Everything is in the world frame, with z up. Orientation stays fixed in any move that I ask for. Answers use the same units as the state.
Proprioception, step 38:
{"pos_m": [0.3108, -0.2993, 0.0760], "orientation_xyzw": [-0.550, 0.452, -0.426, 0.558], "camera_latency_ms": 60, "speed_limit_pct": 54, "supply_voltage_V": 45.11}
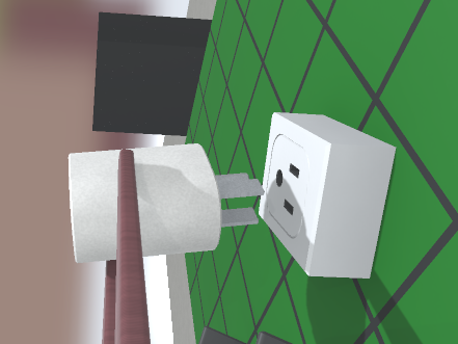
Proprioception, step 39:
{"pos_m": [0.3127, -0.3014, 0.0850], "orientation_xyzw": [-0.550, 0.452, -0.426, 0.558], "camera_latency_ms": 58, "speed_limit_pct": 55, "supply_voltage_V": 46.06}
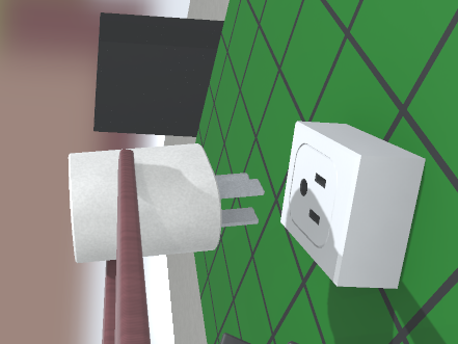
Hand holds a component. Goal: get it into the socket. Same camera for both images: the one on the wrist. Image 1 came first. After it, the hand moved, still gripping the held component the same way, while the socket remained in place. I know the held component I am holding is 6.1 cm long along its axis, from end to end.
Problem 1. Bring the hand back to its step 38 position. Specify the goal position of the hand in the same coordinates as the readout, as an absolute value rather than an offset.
[0.3108, -0.2993, 0.0760]
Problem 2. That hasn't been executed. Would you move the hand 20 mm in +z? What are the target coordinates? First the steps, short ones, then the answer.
Now at [0.3127, -0.3014, 0.0850]
Move by [0.0000, 0.0000, 0.0200]
x: 0.3127 + 0.0000 = 0.3127
y: -0.3014 + 0.0000 = -0.3014
z: 0.0850 + 0.0200 = 0.1050
Answer: [0.3127, -0.3014, 0.1050]
